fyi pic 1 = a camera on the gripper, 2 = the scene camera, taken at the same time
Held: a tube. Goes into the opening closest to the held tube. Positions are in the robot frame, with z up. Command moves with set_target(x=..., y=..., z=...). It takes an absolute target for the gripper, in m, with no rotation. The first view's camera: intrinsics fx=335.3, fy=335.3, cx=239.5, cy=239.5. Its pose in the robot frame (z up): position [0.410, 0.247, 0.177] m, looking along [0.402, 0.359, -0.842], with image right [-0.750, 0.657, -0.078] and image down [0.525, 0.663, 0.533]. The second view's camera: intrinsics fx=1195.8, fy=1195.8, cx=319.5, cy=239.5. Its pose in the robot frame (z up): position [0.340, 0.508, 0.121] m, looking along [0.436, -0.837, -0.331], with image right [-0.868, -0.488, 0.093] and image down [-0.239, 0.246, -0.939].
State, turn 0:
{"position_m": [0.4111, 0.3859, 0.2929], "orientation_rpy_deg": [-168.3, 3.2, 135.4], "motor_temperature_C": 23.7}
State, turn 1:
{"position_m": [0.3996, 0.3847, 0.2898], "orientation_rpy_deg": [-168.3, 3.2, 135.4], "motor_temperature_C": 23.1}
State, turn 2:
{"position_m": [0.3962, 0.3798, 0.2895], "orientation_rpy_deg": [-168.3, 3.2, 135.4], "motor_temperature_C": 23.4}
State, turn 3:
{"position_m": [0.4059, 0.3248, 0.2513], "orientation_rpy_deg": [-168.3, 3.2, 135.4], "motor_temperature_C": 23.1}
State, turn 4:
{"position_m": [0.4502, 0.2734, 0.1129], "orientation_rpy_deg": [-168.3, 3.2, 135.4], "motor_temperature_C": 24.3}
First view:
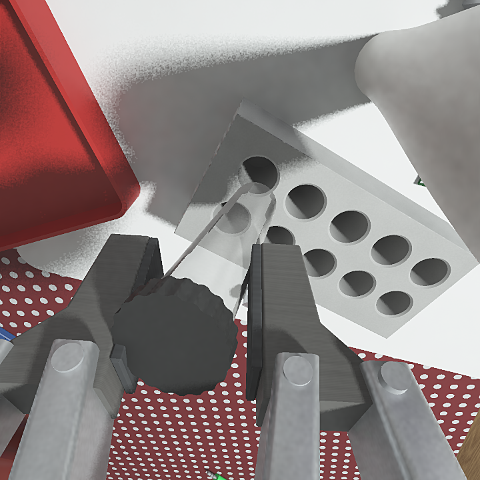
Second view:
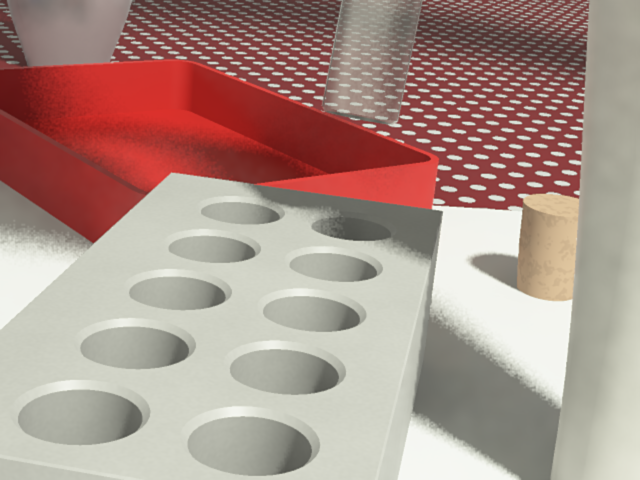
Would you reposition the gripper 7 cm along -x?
set_target(x=0.3802, y=0.2734, z=0.1129)
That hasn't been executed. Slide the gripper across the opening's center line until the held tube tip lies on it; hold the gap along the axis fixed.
set_target(x=0.4495, y=0.2727, z=0.1129)
